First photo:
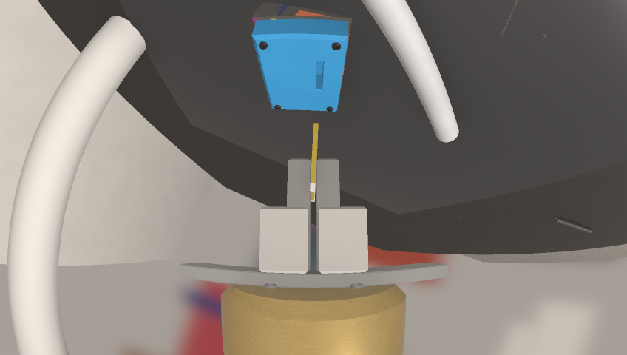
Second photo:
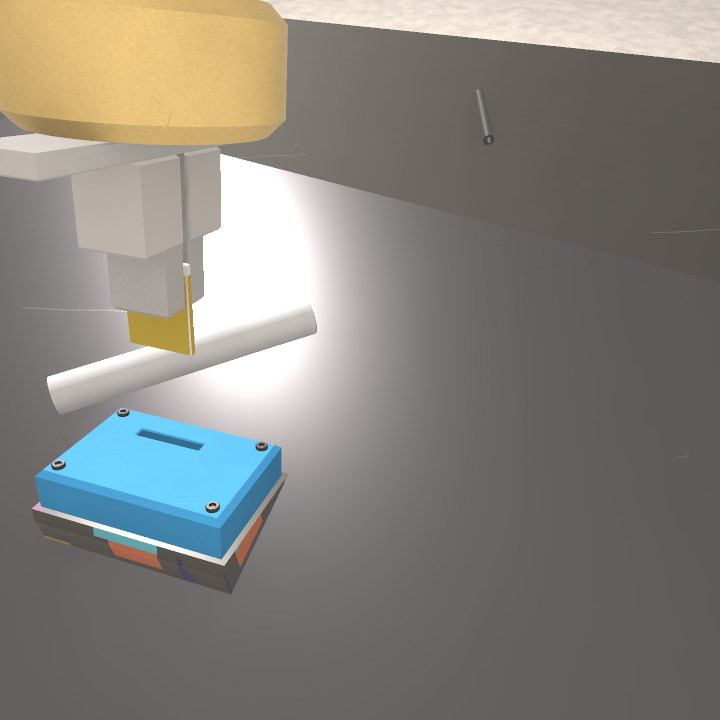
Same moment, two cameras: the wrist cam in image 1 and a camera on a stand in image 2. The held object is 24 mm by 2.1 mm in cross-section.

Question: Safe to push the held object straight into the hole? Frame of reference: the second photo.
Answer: Yes. It's lined up and straight, so push it straight in.
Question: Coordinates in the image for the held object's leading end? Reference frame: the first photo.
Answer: (315, 134)
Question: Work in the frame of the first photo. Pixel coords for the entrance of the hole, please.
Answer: (319, 77)
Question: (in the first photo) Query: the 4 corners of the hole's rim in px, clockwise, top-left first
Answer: (315, 61), (323, 61), (321, 90), (315, 90)
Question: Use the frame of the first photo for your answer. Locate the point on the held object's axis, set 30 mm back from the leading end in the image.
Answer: (312, 192)
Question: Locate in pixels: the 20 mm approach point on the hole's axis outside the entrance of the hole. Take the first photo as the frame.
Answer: (317, 104)
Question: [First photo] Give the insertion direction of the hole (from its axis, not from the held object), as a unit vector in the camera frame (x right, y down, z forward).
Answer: [0.05, -0.96, 0.29]
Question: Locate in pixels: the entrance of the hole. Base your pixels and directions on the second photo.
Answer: (169, 439)
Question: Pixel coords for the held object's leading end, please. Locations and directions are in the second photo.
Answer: (162, 348)
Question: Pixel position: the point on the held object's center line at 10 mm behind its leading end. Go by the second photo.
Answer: (160, 321)
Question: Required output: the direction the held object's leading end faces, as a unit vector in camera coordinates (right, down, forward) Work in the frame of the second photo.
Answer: [-0.06, 0.89, 0.46]
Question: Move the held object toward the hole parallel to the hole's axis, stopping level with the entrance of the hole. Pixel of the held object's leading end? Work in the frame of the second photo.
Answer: (170, 439)
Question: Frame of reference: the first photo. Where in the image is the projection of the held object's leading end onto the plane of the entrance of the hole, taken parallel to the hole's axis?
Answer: (318, 77)
